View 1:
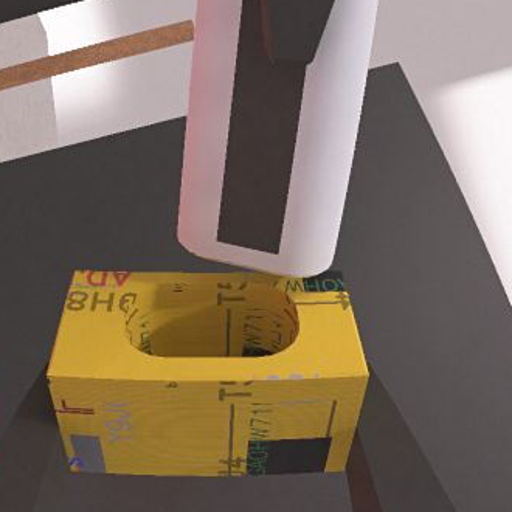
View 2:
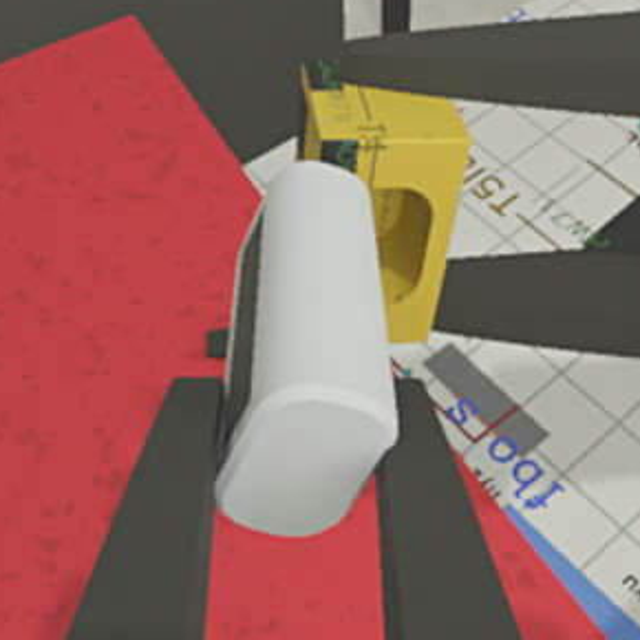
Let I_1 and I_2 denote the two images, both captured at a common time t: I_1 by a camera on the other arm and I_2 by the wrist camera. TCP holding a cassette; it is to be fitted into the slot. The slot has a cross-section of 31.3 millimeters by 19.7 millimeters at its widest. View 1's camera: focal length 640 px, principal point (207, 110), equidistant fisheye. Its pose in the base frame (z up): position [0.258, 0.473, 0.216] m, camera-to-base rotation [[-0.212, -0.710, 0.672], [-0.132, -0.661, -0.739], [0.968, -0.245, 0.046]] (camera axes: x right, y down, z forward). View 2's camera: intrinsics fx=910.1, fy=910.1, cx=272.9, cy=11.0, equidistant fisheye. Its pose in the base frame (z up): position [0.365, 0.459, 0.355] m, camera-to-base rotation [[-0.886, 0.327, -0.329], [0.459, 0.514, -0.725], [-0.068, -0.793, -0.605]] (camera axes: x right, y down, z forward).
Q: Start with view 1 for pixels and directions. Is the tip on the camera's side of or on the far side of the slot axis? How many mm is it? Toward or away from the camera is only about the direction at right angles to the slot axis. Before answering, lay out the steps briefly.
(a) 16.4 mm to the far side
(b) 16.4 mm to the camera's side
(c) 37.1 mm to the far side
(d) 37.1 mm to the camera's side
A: View 1: tip at (255, 247), slot at (211, 318)
View 2: tip at (302, 230), slot at (378, 251)
Let g be the gap along the axis, d the offset away from view 1's camera, and s the offset to the right in view 1
s ≈ 7.9 mm
In view 1 it looks 13.9 mm out along the axis: 0.73 g + 0.69 d - 0.03 s = 13.9
In view 2 it looks -12.3 mm across the axis (right is positive): -0.93 d + 0.37 s = -12.3
Solving: g = 3.9 mm, d = 16.4 mm
Final answer: a

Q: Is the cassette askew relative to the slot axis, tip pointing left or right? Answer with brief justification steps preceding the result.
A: Tip at (255, 247)
30 mm back along its center line: (275, 101)
If it were straight, that would be at (261, 108)
The difference has a component of 14.3 px right
At about 5.68 px/mm, that's 14.3 / 5.68 = 2.5 mm
Its rear end leans asin(2.5 / 30) = 5° that way, so its tip points left
Final answer: left

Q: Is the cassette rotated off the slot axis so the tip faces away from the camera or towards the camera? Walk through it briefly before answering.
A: If it were straight, the cassette would be seen about 53° from end-on
It's seen about 60° from end-on
Its rear end leans 60 - 53 = 7° away from the camera, so its tip points towards the camera
Final answer: towards

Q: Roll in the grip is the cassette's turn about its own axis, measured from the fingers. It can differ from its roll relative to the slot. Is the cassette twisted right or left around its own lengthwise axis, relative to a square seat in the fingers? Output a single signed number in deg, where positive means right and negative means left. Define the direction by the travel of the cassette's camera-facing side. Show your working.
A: Across its tip, its midline runs from (188, 232) to (325, 262)
Square in the fingers, that would run from (184, 244) to (323, 249)
So it's rolled about 21° left
Final answer: -21

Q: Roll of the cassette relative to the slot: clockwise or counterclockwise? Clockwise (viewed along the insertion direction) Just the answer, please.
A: clockwise

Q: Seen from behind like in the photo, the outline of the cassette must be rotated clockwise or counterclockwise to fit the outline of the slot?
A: counterclockwise
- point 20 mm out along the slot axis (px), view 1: (211, 228)
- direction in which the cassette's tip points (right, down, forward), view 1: [-0.09, 0.95, 0.31]
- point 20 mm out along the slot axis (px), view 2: (397, 322)
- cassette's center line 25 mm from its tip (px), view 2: (302, 314)
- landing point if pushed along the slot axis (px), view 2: (300, 217)
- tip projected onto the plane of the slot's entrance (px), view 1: (254, 262)

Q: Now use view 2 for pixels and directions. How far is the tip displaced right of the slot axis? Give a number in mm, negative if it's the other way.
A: -13.0

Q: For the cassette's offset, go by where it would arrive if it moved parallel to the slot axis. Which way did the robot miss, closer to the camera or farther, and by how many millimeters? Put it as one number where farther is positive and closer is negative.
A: -12.7 mm

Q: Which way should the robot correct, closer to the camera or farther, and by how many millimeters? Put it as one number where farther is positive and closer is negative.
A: +12.7 mm
